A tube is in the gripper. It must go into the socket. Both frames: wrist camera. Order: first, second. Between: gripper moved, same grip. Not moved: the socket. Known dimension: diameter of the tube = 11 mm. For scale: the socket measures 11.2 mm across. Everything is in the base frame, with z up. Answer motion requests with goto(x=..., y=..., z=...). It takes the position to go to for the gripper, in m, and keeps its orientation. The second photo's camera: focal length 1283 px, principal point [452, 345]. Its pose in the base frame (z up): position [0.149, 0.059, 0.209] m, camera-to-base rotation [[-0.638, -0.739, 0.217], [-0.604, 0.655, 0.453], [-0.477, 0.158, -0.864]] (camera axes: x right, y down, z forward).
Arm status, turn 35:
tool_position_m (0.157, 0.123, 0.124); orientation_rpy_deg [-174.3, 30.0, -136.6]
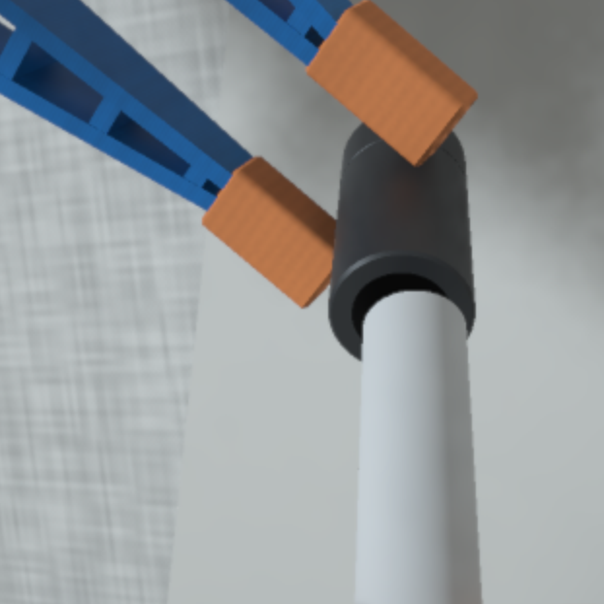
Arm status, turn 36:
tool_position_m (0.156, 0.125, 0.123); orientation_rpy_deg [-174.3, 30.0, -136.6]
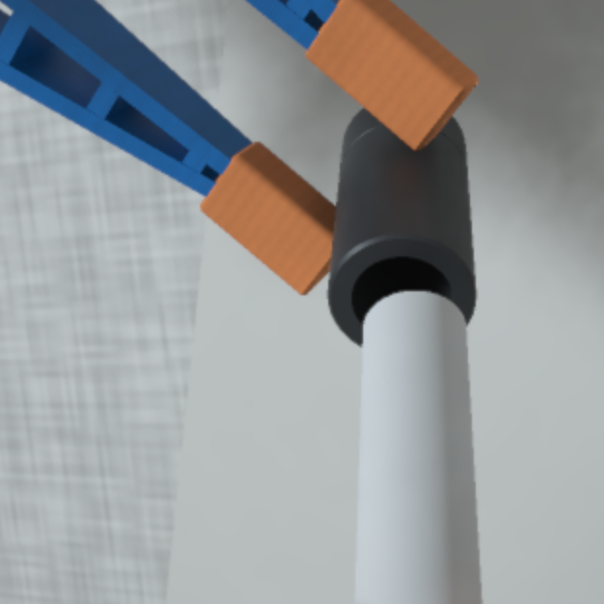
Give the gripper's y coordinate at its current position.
0.125
